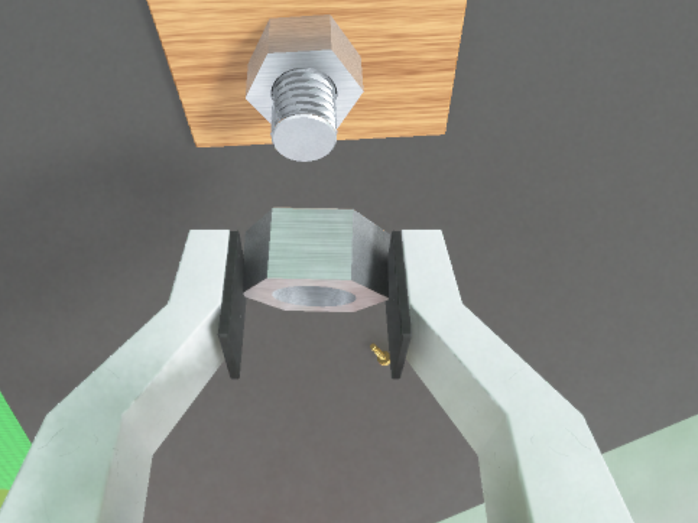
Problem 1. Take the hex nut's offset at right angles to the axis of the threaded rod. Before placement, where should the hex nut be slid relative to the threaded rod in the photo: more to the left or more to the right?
It should be slid more to the left.

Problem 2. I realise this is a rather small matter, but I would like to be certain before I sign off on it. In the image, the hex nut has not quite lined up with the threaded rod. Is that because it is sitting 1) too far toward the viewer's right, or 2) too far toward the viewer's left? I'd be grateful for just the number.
1

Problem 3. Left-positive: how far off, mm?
-3.5 mm

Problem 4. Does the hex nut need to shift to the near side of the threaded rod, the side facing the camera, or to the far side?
far

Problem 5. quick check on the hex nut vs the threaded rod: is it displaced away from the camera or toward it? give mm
toward the camera, 3.7 mm

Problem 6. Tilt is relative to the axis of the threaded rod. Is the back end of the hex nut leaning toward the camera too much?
No

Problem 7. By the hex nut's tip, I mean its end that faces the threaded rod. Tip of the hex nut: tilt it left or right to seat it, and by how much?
Left by 3°
